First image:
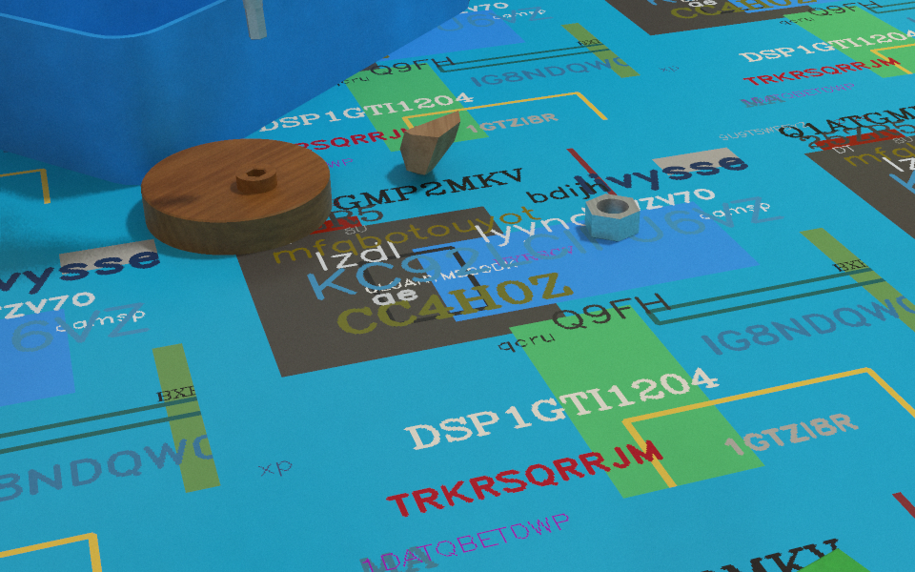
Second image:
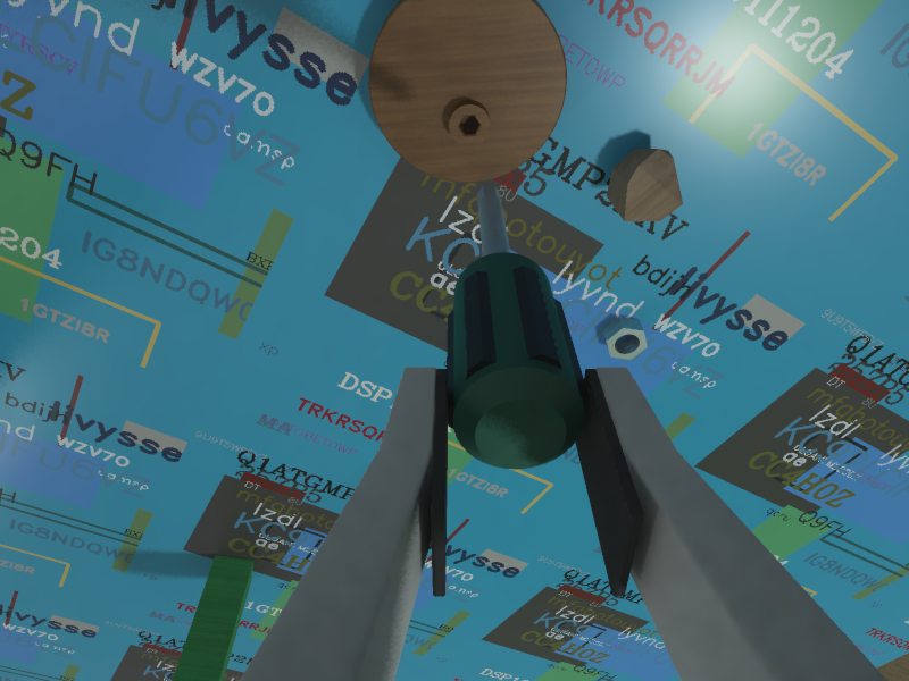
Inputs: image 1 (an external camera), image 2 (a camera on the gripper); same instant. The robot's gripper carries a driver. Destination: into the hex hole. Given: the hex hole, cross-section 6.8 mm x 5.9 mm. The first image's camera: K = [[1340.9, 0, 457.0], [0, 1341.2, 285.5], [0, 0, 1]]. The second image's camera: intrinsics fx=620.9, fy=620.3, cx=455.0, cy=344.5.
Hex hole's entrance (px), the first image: x=255, y=172
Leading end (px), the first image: x=258, y=37
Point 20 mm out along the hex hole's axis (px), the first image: x=250, y=116
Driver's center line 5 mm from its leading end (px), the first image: x=255, y=22
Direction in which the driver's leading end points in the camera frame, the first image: [0.08, 0.88, 0.46]
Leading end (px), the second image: x=488, y=193
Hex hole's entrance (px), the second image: x=469, y=125
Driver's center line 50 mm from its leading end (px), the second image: x=499, y=277
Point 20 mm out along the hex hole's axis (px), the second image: x=470, y=147
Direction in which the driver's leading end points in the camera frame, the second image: [0.00, -0.54, 0.84]
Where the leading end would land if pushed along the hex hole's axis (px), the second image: x=482, y=134
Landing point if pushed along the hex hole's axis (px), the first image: x=270, y=170
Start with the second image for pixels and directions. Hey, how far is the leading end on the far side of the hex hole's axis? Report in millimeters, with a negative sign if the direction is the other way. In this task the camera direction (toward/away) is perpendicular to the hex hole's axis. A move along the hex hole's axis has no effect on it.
+3
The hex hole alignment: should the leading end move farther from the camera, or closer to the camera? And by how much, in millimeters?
Closer, 3 mm
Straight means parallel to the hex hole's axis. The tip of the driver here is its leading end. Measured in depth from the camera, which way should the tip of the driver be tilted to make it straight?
Toward the camera
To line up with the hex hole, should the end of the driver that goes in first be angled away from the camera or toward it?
toward
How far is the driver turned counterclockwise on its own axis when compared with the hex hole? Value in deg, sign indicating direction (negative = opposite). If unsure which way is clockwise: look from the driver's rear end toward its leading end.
-5
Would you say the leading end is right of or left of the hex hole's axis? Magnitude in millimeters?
Right, 4 mm
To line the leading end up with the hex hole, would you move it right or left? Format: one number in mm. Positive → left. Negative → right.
+4
